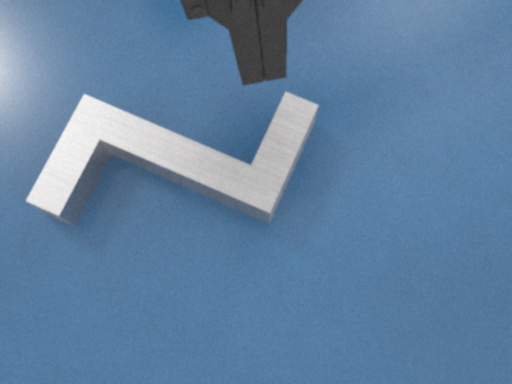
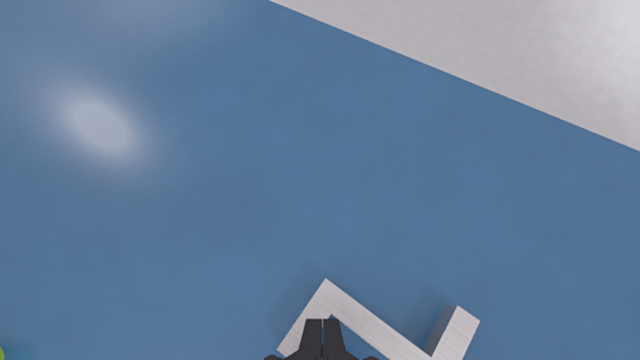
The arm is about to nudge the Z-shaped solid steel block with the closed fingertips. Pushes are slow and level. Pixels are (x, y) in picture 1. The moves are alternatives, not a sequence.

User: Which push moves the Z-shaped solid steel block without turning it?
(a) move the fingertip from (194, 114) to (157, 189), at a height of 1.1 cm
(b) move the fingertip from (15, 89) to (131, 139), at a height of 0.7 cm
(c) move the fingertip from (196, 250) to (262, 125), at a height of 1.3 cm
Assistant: (b)

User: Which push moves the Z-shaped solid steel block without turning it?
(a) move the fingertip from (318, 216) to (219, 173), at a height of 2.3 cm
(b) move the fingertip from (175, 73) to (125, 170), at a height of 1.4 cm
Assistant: (a)

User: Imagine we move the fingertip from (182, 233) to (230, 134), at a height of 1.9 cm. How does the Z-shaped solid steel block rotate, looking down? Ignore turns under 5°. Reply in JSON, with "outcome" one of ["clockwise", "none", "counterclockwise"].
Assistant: {"outcome": "counterclockwise"}

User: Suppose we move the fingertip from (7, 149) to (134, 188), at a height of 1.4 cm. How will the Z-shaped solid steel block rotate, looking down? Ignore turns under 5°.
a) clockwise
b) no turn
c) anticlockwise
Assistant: c
